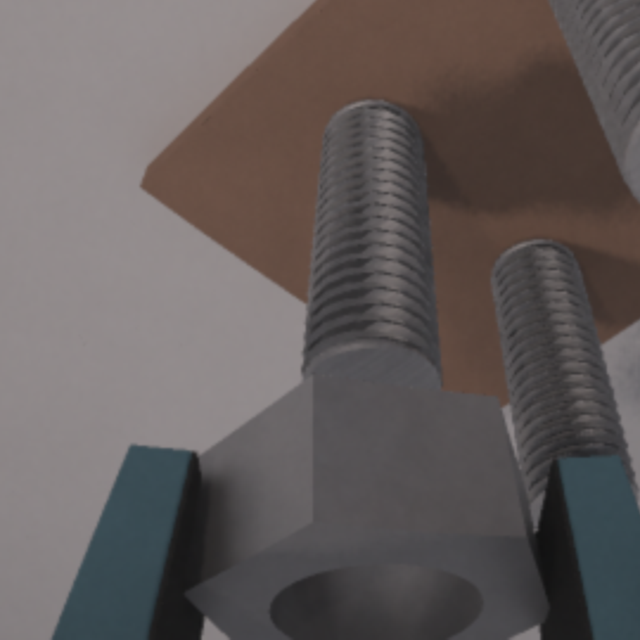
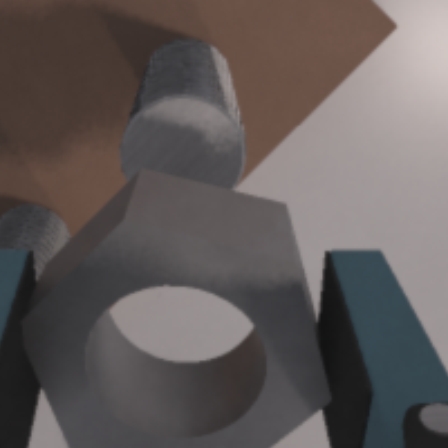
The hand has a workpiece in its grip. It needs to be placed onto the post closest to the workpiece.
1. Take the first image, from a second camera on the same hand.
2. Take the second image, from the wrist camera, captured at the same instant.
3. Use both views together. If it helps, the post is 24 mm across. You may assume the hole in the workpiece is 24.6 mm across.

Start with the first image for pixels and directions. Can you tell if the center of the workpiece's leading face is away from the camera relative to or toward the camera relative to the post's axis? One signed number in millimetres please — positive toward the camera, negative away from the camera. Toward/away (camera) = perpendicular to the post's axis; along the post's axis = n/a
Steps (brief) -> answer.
The first image: leading end at [368, 478], post at [371, 391]
The second image: leading end at [184, 296], post at [183, 156]
Let g be the gap along the axis, d the offset away from the first image's camera, and s the offset to the right in the first image
s ≈ -0.5 mm
In the first image it looks 11.6 mm out along the axis: 0.77 g + 0.64 d = 11.6
In the second image it looks 21.8 mm out along the axis: 0.28 g - 0.96 d + 0.05 s = 21.8
Solving: g = 27.3 mm, d = -14.8 mm
So: 14.8
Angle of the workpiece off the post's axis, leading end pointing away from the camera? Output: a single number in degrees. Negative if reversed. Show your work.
If it were straight, the workpiece would be seen about 56° from end-on
It's seen about 55° from end-on
Its rear end leans 56 - 55 = 1° toward the camera, so its leading end points away from the camera
So: 1
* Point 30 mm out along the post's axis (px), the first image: [372, 548]
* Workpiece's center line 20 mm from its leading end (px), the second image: [175, 365]
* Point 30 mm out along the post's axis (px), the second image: [180, 214]
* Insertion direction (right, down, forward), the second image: [0.02, -0.28, 0.96]
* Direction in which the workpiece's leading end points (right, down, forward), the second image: [0.06, -0.31, 0.95]
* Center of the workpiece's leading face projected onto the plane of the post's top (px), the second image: [186, 232]
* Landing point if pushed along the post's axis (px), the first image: [368, 331]
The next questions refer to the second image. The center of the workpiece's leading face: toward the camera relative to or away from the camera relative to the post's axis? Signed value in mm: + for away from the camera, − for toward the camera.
14.8
